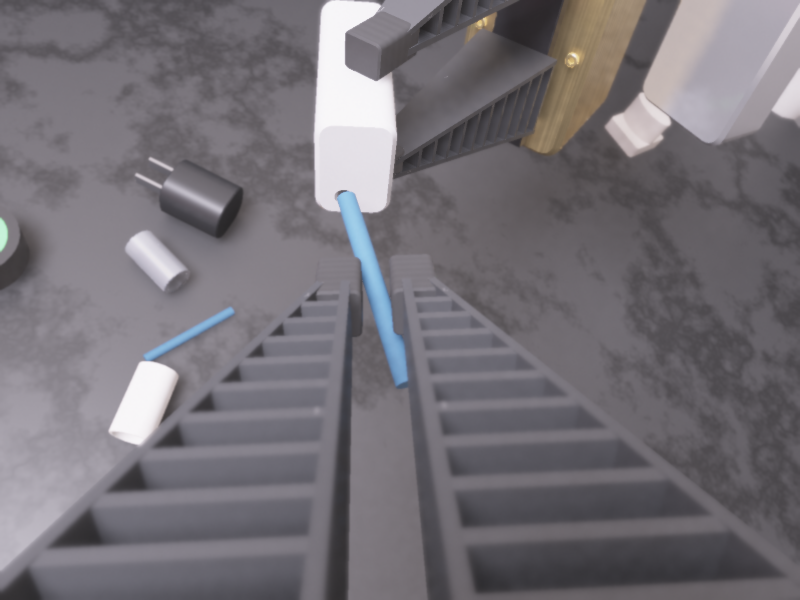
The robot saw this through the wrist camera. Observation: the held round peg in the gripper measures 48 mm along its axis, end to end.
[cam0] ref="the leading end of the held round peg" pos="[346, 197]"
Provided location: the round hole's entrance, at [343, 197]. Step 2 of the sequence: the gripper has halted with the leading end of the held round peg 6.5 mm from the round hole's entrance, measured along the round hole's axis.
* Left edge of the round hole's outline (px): [334, 196]
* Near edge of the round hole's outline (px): [343, 189]
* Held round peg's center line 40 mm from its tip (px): [395, 349]
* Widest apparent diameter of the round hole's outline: 19 px
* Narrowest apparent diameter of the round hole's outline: 14 px
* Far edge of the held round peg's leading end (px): [345, 203]
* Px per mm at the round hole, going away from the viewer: 3.0
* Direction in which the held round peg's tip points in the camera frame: [-0.29, -0.86, 0.42]
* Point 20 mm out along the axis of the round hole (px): [343, 256]
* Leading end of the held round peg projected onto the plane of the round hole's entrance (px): [346, 179]

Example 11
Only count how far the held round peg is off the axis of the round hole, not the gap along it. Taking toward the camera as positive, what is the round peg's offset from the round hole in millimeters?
6 mm

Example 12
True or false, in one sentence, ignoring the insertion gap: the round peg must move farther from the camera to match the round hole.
True, it must move farther from the camera.

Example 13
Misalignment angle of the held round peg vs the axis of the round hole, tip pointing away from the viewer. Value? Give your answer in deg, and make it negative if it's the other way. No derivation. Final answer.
-11
